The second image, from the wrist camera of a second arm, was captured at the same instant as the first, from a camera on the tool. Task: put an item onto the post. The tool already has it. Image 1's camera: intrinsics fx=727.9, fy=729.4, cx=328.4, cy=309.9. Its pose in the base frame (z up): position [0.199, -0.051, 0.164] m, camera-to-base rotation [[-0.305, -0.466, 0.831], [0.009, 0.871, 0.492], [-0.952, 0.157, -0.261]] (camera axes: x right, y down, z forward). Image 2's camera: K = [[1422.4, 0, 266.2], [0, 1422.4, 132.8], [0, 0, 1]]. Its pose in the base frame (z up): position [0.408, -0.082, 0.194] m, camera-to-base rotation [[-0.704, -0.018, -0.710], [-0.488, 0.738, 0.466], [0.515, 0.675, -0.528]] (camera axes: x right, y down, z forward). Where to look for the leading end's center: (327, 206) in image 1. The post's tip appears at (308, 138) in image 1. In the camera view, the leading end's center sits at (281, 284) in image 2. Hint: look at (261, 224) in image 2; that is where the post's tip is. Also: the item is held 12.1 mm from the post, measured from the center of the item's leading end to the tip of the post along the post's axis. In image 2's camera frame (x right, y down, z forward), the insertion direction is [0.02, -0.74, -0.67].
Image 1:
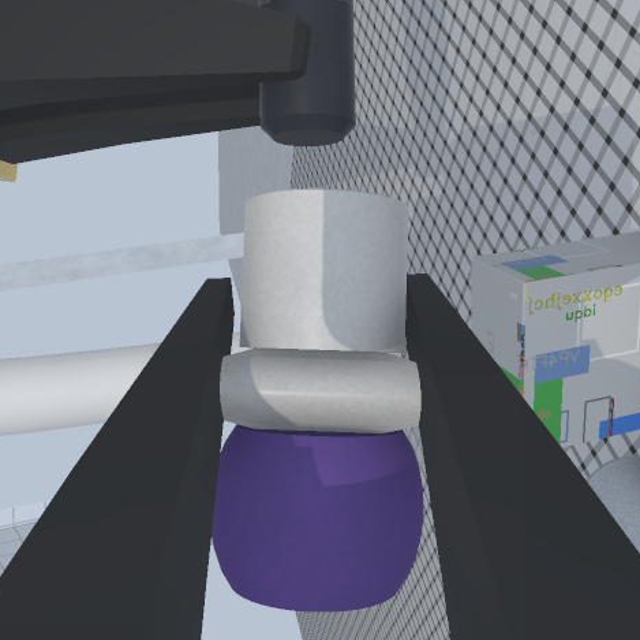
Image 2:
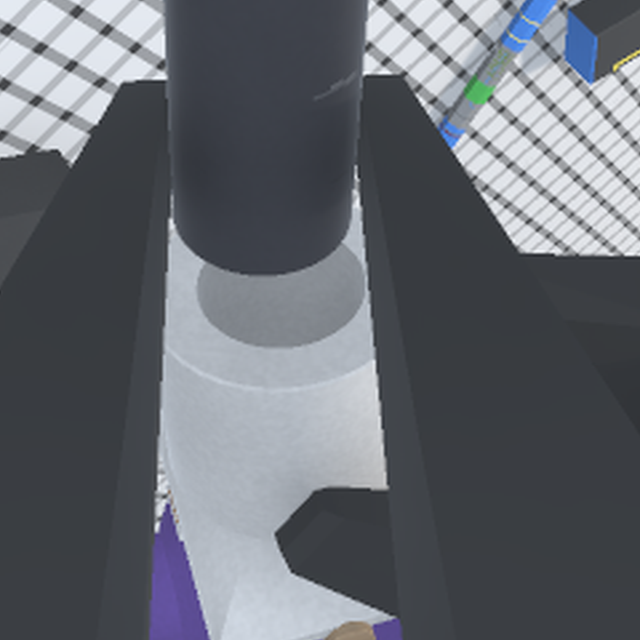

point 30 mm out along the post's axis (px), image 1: (312, 315)
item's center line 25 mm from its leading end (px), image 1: (322, 357)
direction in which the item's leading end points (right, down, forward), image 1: [0.03, -1.00, 0.06]
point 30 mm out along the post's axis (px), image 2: (258, 424)
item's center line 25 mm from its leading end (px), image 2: (290, 443)
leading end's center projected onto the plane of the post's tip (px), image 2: (284, 197)
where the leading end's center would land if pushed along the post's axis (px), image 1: (325, 133)

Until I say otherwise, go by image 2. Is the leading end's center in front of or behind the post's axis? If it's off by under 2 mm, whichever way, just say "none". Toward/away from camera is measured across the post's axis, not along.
behind

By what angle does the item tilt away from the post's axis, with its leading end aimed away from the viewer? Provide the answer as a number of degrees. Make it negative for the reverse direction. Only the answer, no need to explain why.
2.2

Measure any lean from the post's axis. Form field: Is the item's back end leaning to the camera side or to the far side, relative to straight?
The back end leans 2.2° to the camera side.

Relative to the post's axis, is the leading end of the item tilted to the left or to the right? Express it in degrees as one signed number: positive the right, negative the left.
-3.7

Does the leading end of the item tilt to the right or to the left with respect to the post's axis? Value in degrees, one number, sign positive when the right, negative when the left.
-3.7

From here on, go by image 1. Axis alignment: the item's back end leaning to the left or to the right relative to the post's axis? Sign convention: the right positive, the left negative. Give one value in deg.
-3.2

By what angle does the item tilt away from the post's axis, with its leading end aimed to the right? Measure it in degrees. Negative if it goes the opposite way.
3.2
